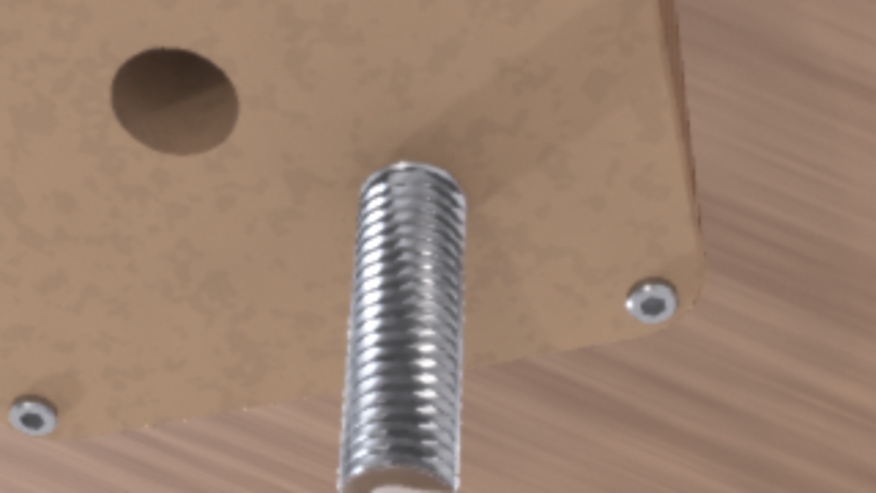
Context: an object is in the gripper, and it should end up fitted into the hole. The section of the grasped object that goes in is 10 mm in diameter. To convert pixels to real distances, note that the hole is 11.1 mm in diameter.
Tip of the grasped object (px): [412, 198]
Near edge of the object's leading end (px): [419, 159]
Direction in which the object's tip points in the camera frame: [0.02, -0.87, 0.49]
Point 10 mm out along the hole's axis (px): [163, 178]
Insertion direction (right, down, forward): [0.00, -0.81, 0.58]
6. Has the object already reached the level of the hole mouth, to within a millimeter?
Yes
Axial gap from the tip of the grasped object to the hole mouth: 0.6 mm
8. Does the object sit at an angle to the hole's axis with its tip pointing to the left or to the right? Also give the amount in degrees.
0°
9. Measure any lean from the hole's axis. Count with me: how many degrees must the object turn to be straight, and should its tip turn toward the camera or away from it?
6 degrees, away from the camera.
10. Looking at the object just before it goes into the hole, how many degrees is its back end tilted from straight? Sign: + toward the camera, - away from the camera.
-6°
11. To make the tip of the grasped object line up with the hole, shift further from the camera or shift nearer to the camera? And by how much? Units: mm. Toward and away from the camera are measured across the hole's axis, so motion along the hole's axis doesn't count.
6.7 mm nearer
